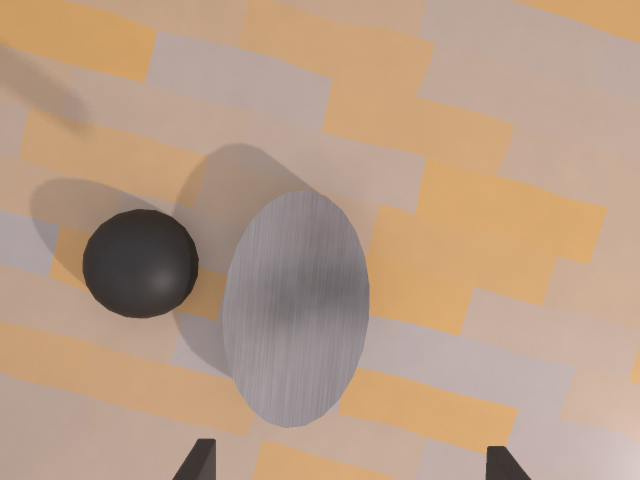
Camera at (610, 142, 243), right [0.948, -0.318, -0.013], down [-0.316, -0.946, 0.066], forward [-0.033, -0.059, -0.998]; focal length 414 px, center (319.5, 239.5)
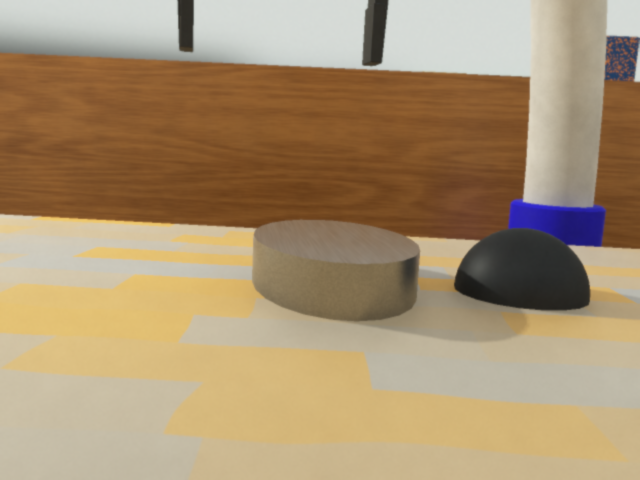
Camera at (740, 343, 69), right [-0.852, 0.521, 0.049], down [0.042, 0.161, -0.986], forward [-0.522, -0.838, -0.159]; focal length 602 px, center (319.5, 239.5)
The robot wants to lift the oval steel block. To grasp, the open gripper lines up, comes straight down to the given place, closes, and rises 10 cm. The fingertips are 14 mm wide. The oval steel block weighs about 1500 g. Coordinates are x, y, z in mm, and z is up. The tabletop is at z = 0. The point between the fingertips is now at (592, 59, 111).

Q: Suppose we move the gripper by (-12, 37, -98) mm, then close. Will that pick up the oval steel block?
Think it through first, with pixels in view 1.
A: Open fingertips: (219, 304) and (377, 308)
Their height above the table: 13 mm
Way in: clear.
The fingers overlap it by 10 mm from their tips.
Width at the pads: 78 mm
Once gripped, the pads press on it head-on.
Weight: about 1500 g
Center of mass: (297, 306), 1 mm horizontally from the middle of where it's gripped
The pads can hold that.
Answer: Yes
